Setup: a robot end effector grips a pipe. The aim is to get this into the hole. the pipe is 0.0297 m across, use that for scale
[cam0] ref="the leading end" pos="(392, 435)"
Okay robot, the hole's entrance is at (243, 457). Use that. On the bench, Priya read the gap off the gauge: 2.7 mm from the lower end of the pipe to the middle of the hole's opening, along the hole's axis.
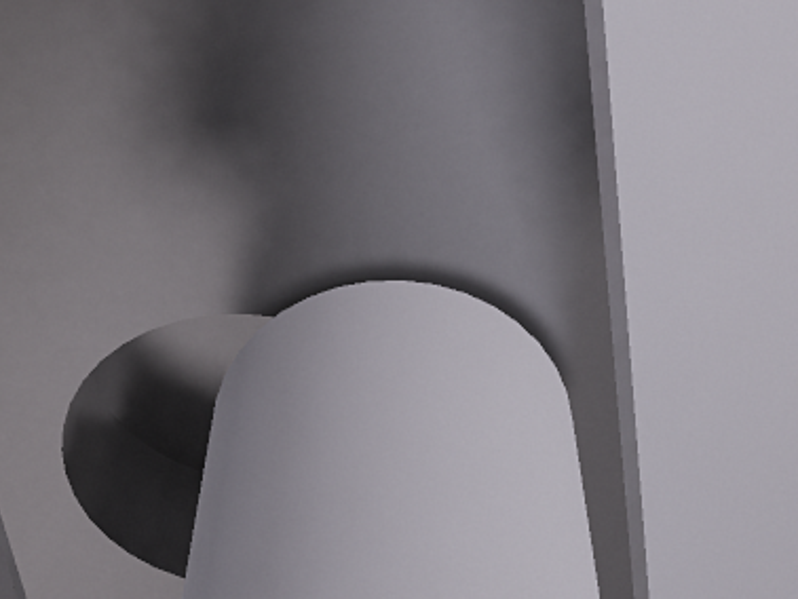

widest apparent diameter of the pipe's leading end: 359 px
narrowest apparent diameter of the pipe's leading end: 297 px
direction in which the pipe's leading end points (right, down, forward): [0.00, -0.36, 0.93]
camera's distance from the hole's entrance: 15.0 cm
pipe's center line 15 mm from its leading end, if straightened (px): (391, 578)
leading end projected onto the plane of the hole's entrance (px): (392, 412)

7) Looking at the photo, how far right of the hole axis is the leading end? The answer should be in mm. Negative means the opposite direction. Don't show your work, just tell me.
12.4

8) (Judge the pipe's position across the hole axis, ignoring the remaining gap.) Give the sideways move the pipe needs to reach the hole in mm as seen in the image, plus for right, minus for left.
-12.4 mm

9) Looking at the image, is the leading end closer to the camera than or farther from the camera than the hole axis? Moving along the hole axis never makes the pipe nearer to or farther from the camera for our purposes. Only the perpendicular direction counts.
closer

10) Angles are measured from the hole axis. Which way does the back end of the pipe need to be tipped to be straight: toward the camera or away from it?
The back end needs to be tipped away from the camera.

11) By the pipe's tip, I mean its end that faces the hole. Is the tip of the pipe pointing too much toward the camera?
No
